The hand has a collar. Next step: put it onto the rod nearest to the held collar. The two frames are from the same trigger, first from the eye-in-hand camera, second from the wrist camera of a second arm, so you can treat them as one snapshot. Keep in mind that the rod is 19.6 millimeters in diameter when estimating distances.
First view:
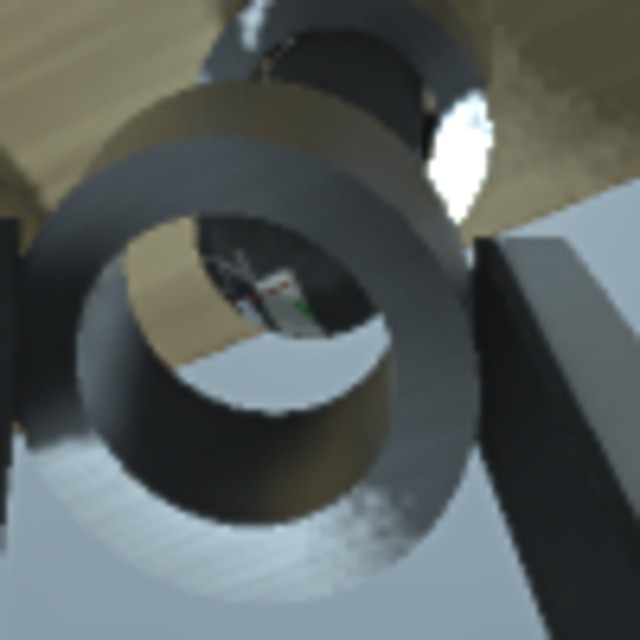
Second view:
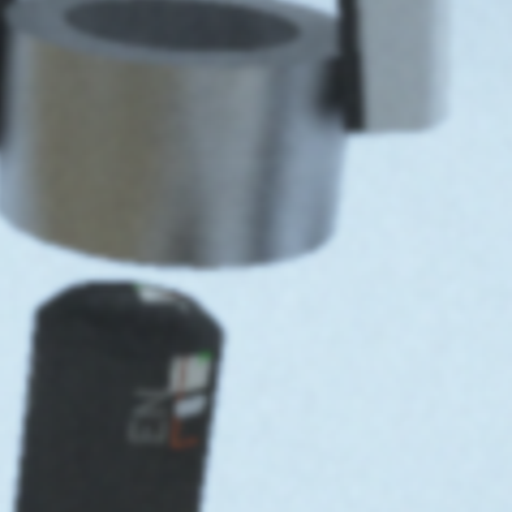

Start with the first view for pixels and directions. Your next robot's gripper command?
Shift the collar 2 mm to the right. Then push it straight on.
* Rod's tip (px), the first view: (297, 240)
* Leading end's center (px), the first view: (259, 277)
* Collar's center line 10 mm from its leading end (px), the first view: (246, 321)
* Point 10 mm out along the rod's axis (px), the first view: (284, 278)
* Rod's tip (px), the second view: (131, 305)
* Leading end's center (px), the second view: (163, 214)
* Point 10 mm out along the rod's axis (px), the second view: (142, 212)
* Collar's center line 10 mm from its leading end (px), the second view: (172, 117)
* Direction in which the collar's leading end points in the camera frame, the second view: [-0.02, 0.93, 0.36]
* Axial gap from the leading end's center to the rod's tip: 10 mm
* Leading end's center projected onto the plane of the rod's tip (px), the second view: (151, 309)
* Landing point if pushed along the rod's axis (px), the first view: (274, 239)
